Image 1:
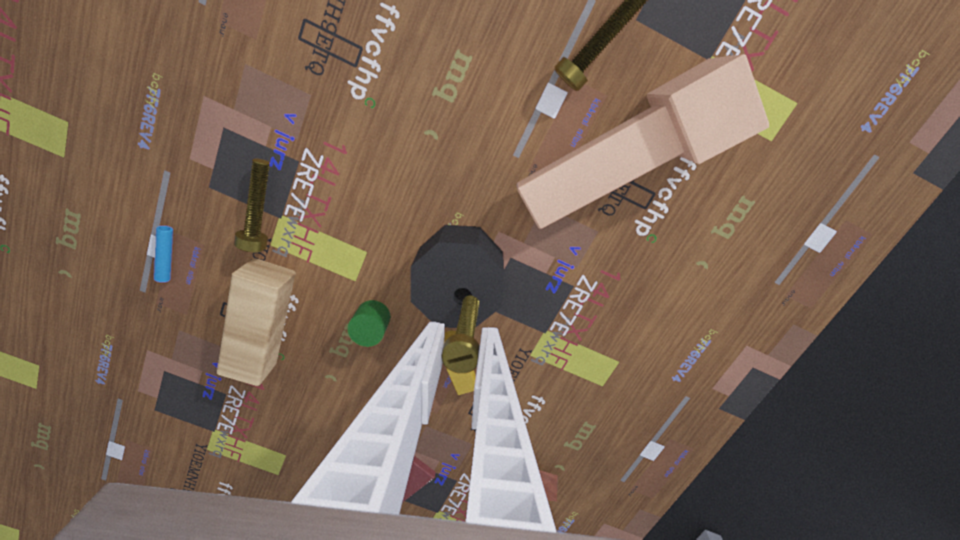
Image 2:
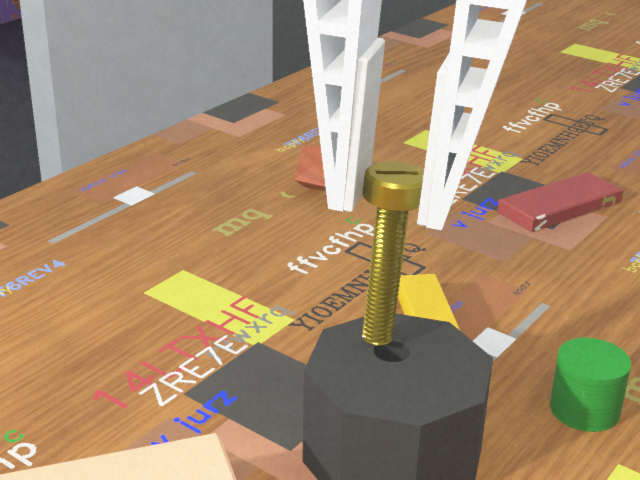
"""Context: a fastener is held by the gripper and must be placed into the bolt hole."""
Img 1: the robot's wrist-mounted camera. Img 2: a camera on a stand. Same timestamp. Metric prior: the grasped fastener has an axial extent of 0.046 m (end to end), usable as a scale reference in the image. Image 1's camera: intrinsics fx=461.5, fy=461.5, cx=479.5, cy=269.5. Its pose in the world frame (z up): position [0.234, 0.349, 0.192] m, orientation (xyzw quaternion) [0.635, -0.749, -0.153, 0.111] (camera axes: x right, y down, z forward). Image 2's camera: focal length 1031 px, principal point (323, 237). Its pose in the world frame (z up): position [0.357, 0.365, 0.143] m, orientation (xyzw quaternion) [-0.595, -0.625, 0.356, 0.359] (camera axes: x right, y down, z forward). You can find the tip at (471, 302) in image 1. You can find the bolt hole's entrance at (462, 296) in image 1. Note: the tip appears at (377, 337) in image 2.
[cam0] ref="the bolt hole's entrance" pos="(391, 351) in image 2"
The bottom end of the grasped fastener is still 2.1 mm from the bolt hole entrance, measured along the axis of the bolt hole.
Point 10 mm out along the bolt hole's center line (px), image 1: (461, 305)
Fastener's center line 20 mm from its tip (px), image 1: (466, 324)
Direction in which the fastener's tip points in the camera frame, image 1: [0.08, -0.42, 0.91]
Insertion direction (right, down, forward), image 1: [0.03, -0.37, 0.93]
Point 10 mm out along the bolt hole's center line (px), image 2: (393, 318)
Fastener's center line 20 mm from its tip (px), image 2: (385, 268)
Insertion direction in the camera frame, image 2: [-0.02, 0.87, 0.49]
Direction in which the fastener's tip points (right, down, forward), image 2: [-0.08, 0.89, 0.45]
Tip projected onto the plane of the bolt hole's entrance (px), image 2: (376, 344)
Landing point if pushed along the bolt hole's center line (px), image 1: (471, 300)

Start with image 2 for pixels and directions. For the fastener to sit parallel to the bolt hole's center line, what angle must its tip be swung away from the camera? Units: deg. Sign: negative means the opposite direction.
3

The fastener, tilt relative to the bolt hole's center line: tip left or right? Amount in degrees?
3 degrees left

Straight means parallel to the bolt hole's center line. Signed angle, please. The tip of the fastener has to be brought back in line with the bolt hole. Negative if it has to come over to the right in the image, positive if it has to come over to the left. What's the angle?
-3°

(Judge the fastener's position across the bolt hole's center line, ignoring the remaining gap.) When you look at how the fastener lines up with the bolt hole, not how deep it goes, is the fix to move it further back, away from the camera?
No

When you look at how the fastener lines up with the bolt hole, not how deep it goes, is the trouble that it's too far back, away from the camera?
Yes

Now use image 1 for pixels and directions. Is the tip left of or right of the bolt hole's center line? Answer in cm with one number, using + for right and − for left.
0.43

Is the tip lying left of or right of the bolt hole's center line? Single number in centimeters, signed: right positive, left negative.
0.43

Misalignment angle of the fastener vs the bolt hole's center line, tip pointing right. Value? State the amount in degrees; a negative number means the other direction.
2

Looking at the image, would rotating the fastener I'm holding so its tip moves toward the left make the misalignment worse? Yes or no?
No
